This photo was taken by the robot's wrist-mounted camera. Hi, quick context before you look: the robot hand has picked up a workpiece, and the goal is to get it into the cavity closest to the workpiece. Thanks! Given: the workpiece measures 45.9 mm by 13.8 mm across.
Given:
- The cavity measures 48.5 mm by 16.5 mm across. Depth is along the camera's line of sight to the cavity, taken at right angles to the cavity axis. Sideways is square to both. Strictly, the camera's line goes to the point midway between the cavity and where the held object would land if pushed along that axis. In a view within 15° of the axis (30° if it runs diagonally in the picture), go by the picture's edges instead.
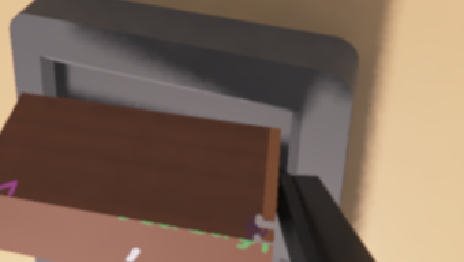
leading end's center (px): (146, 138)
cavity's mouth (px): (160, 125)
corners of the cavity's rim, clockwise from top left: (48, 65), (290, 118), (283, 191), (54, 131)
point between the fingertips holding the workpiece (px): (128, 190)
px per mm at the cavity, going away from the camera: 3.9
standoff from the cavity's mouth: 9.9 mm
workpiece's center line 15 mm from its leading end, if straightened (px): (112, 195)
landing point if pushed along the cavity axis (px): (165, 106)

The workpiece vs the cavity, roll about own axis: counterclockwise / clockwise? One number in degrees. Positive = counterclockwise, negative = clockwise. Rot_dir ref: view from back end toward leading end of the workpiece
-1

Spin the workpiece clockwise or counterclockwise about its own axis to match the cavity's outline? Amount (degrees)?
1 degree counterclockwise

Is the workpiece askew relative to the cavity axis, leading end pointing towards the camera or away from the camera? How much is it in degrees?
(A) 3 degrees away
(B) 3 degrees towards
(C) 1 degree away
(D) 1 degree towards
B

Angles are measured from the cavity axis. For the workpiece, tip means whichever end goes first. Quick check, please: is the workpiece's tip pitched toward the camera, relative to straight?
Yes

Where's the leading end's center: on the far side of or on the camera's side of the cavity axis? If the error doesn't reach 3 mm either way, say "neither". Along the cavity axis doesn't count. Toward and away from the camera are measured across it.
camera's side

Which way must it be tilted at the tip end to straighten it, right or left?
right
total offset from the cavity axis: 4.9 mm
